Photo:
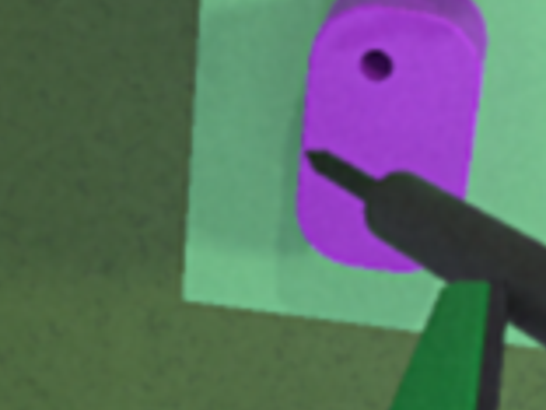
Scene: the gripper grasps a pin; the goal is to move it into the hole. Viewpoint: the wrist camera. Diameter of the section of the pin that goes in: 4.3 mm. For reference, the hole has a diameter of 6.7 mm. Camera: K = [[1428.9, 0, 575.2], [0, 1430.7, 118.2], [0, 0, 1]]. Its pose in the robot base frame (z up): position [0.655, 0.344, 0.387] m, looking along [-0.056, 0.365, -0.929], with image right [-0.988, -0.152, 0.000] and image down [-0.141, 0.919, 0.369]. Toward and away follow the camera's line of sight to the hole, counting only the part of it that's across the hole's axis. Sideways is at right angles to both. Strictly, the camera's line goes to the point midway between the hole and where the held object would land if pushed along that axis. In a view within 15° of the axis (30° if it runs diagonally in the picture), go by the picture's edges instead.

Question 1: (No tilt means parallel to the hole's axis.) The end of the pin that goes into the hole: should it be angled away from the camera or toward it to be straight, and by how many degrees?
Toward the camera, 20°
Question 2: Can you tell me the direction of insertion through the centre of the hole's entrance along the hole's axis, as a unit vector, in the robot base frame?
[0.00, 0.00, -1.00]
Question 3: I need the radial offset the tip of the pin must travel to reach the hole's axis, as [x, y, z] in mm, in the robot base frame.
[-6.6, -2.9, 0.0]
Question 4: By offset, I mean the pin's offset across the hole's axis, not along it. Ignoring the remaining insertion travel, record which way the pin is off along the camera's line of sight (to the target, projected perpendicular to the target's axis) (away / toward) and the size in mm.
Away, 4.6 mm
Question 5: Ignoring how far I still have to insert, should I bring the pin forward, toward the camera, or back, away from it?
I should bring it forward.
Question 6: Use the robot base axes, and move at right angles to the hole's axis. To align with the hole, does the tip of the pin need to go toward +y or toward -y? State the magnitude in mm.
2.9 mm -y
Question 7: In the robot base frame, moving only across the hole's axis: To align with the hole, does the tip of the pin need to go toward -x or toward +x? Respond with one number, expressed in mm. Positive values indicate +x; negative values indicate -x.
-6.6
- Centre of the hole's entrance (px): (376, 65)
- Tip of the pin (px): (305, 151)
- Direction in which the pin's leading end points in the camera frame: [-0.56, -0.23, 0.80]
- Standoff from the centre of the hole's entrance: 38.1 mm
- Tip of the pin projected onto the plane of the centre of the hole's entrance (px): (340, 74)
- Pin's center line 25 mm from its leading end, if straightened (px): (276, 216)
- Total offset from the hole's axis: 7.2 mm
